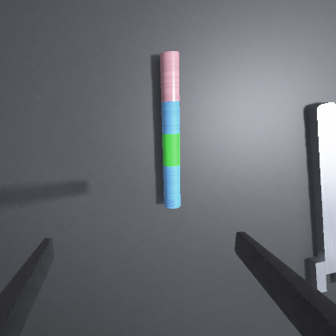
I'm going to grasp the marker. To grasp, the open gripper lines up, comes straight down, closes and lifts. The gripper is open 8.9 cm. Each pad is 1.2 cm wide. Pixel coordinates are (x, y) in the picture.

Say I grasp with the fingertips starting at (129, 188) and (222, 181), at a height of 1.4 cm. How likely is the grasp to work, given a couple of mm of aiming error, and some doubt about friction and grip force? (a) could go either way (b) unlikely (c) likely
a
